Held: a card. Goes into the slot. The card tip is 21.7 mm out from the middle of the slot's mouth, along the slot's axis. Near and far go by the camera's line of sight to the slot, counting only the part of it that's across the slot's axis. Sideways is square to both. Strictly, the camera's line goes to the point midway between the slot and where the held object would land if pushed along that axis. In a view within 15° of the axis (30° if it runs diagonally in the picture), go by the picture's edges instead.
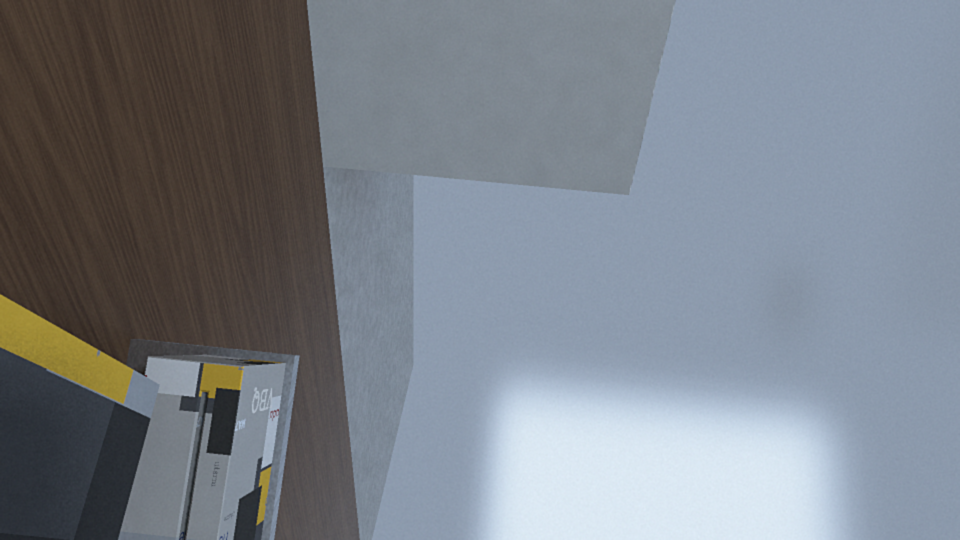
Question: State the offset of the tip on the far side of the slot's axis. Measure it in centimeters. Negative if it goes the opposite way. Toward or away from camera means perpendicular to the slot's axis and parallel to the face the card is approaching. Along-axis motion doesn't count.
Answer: 0.1
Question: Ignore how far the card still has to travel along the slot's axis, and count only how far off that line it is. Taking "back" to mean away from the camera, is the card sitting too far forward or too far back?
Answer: too far back
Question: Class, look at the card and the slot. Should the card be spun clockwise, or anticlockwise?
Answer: clockwise
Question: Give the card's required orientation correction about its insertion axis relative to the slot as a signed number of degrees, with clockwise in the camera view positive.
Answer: 6°
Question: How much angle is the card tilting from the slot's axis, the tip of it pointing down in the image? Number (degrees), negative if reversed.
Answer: 19
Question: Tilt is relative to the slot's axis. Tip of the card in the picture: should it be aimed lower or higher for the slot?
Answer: higher
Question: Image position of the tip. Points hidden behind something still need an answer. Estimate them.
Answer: [128, 494]
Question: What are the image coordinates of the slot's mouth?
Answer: [188, 493]
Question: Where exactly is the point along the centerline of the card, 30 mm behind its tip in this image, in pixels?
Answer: [41, 474]
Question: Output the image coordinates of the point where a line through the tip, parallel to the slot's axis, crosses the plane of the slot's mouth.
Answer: [175, 475]
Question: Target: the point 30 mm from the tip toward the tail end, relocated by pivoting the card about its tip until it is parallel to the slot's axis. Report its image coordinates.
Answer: [34, 533]
